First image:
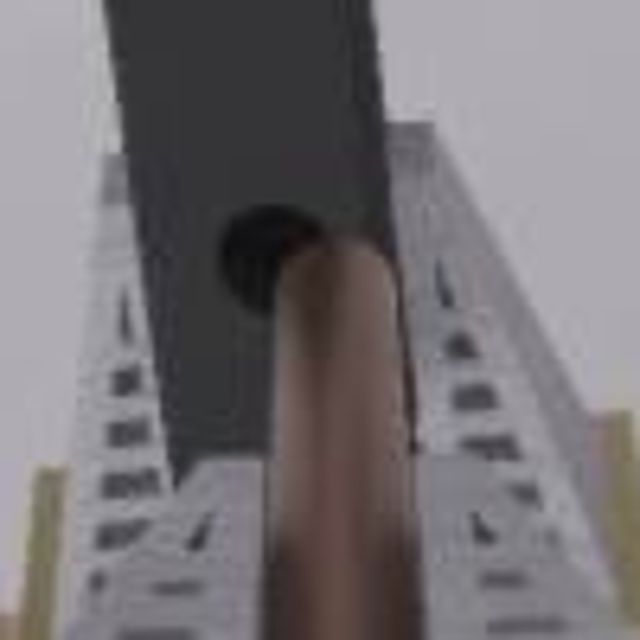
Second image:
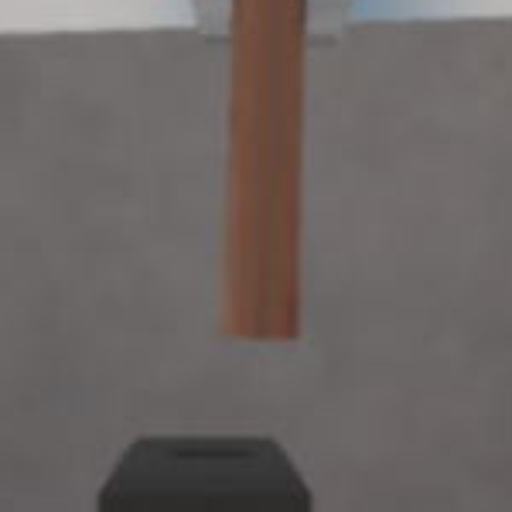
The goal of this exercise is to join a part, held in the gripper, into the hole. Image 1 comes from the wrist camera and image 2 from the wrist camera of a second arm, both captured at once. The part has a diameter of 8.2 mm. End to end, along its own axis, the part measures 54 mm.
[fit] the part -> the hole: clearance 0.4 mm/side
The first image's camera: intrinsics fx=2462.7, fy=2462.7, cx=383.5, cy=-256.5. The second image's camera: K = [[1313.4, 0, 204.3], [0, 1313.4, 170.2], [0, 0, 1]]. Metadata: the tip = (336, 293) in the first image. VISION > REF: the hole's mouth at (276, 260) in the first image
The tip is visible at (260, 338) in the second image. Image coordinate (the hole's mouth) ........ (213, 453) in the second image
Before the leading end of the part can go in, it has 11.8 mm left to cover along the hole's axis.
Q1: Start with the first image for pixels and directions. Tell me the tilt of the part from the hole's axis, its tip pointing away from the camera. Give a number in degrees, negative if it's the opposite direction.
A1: 0
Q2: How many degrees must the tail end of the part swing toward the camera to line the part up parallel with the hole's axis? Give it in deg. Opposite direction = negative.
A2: 0
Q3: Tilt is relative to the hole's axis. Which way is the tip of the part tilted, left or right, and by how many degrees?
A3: Left, 2 degrees
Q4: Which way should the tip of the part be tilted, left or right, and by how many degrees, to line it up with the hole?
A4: Right, 2 degrees
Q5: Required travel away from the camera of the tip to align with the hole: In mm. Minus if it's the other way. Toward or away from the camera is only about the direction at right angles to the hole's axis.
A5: 3.2
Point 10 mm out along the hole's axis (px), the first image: (268, 320)
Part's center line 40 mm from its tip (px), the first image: (342, 624)
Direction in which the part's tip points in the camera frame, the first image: [-0.03, -0.22, 0.98]
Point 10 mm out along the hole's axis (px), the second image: (213, 355)
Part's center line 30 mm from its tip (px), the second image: (268, 59)
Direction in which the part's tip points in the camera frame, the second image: [-0.03, 0.99, -0.11]
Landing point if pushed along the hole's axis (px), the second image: (261, 451)
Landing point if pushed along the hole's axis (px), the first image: (340, 224)
